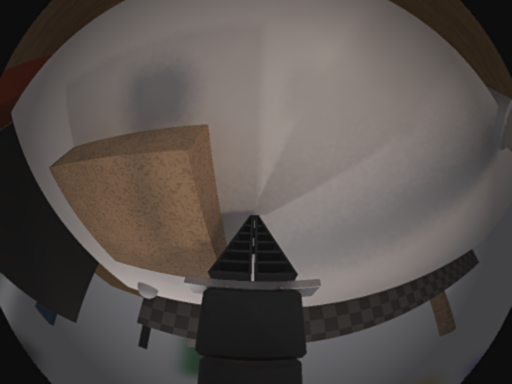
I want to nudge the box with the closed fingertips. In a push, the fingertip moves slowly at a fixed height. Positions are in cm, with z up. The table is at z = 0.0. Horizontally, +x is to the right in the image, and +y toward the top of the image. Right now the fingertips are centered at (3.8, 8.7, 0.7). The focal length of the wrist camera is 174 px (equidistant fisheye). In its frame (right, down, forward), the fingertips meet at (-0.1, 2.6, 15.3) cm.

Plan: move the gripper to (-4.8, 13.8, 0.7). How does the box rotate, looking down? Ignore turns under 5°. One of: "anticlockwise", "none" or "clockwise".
anticlockwise

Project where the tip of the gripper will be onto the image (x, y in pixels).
(147, 173)

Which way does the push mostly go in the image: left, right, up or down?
left

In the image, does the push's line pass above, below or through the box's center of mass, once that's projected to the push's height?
Above it
